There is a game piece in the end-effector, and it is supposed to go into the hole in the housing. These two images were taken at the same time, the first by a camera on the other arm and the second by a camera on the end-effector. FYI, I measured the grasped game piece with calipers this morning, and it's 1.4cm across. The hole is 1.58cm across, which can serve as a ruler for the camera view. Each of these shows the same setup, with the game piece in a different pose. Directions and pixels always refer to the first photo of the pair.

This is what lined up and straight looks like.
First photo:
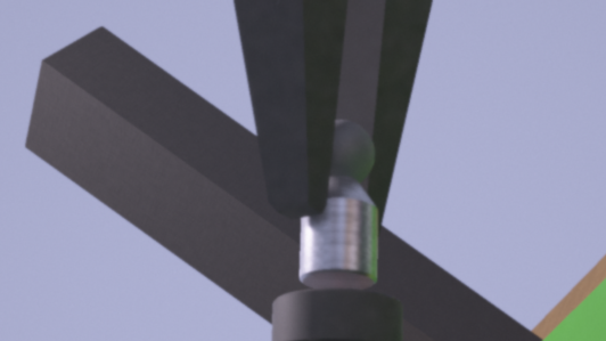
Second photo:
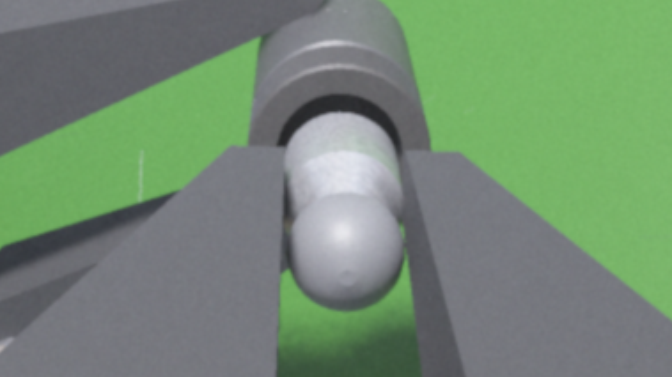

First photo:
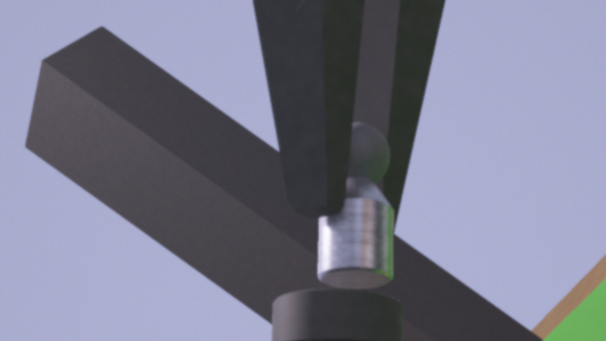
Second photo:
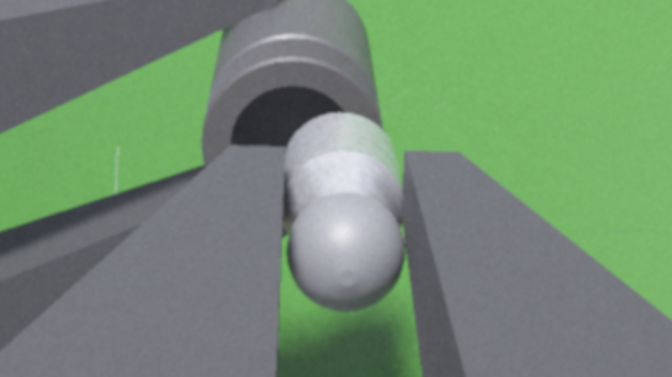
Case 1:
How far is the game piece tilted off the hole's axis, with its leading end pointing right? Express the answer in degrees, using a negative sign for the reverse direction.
0
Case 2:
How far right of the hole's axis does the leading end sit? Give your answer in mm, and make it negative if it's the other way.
3
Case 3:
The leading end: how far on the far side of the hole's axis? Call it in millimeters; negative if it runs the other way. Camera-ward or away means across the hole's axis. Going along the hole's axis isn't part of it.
5
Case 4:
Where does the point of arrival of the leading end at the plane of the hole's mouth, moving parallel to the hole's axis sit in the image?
[354, 310]

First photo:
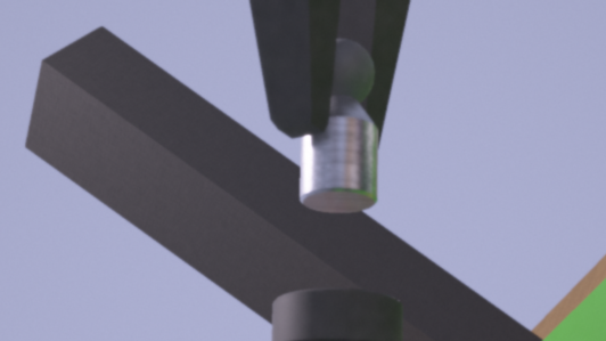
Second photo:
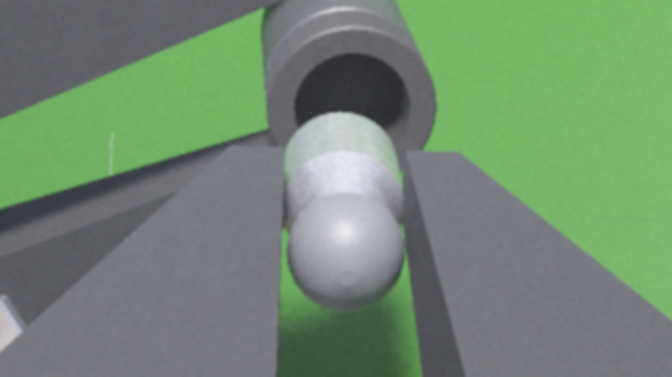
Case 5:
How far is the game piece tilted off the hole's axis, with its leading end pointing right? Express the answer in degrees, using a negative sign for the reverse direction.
0
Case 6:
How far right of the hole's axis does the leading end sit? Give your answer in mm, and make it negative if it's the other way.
0
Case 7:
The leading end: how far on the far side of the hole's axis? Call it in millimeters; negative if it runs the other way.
-3
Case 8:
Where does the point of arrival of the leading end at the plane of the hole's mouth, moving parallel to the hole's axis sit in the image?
[336, 299]

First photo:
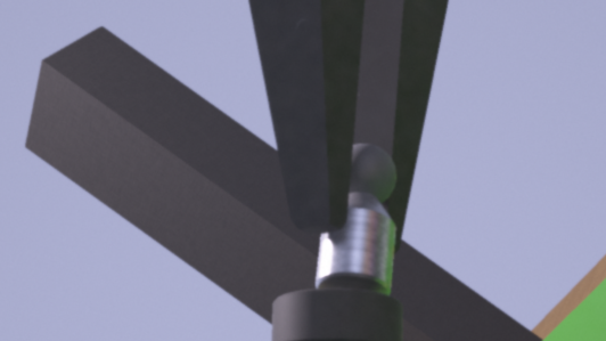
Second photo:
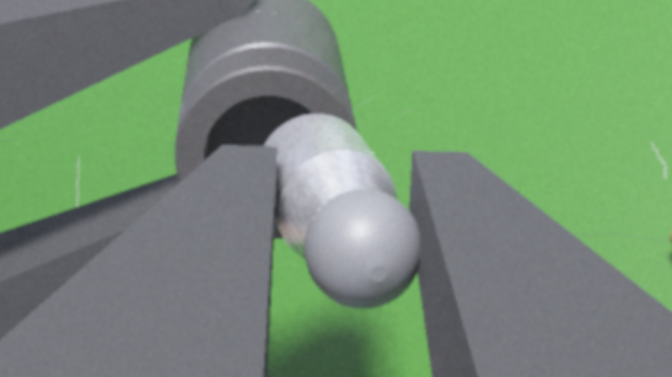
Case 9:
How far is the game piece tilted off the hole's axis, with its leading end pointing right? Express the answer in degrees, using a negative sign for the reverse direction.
-4
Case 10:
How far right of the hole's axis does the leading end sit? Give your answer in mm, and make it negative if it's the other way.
3
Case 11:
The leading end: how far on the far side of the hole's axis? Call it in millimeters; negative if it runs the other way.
5
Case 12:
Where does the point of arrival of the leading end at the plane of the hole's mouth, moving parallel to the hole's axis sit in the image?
[352, 310]

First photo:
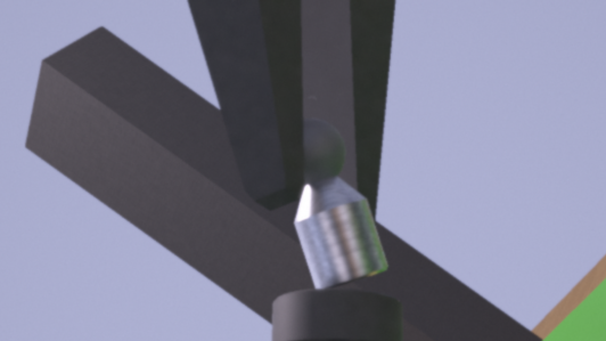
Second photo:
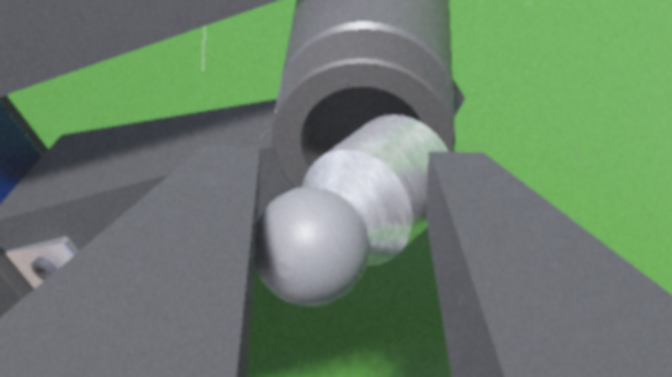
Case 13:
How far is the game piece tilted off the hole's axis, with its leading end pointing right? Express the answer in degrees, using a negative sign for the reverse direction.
19
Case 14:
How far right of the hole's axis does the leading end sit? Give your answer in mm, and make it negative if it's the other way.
3
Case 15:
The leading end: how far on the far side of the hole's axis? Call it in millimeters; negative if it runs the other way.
4
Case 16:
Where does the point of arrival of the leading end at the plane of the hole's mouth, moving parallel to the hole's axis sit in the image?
[352, 309]
